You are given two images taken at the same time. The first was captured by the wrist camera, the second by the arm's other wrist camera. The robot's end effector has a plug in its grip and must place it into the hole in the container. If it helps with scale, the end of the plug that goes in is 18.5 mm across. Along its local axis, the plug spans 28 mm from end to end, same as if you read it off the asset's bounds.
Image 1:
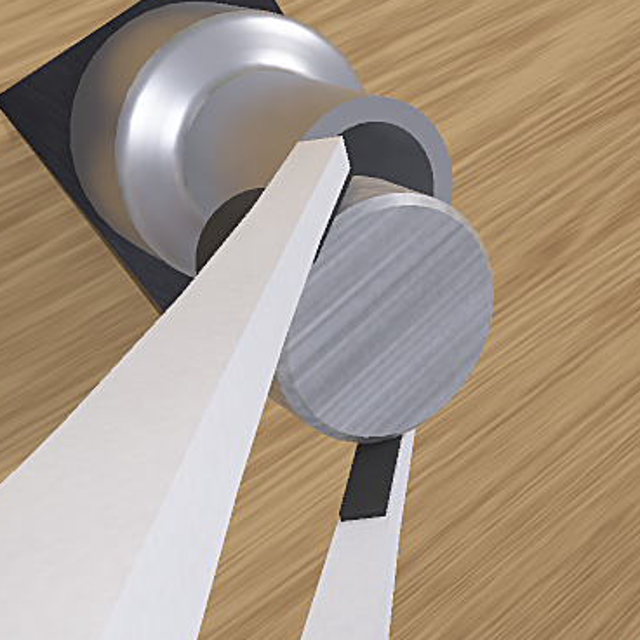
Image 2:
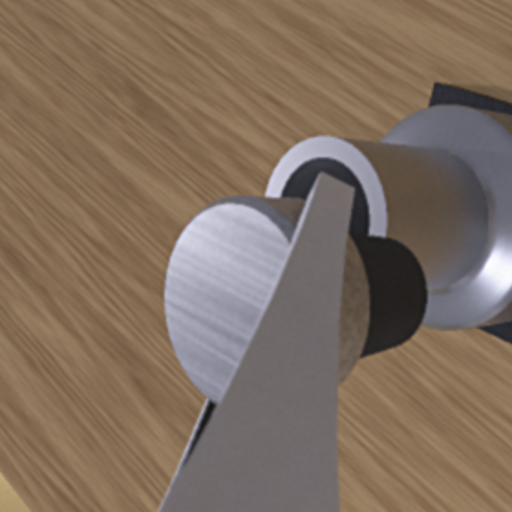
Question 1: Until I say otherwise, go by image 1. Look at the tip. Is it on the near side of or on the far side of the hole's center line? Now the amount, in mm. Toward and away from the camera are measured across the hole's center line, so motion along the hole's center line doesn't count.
13.4 mm to the near side
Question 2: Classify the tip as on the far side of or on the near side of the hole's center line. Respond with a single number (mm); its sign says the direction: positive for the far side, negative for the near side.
-13.4
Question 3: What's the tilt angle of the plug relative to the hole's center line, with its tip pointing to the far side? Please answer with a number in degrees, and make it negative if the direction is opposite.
-0.7
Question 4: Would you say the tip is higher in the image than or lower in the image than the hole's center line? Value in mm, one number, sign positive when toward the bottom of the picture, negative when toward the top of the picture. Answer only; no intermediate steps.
12.0
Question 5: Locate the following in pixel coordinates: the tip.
(261, 255)
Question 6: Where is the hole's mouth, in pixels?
(372, 195)
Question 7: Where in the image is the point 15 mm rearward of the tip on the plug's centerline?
(327, 288)
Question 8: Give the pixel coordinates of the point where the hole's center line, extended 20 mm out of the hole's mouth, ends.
(465, 229)
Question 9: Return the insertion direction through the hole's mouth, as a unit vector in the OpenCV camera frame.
[-0.66, -0.27, 0.70]
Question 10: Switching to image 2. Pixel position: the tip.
(382, 293)
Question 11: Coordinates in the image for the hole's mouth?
(322, 219)
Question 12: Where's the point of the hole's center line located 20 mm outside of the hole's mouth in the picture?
(222, 219)
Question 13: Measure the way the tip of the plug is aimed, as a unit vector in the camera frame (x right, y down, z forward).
[0.55, -0.07, 0.83]
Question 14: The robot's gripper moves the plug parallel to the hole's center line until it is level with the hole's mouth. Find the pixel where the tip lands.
(398, 291)
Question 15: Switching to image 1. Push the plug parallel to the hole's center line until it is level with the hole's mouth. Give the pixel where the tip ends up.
(246, 247)
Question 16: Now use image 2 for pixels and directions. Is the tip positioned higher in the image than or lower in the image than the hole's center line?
lower
